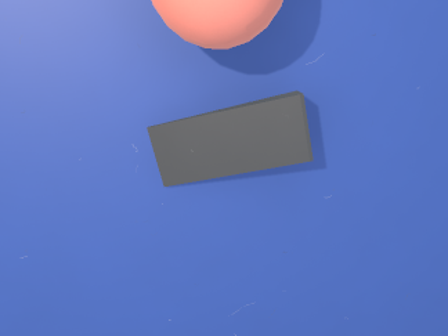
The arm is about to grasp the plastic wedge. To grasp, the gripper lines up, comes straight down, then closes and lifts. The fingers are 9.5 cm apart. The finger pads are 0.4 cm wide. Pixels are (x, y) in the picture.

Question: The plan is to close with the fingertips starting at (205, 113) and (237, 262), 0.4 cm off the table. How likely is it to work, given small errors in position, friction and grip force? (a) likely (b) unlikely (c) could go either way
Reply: c
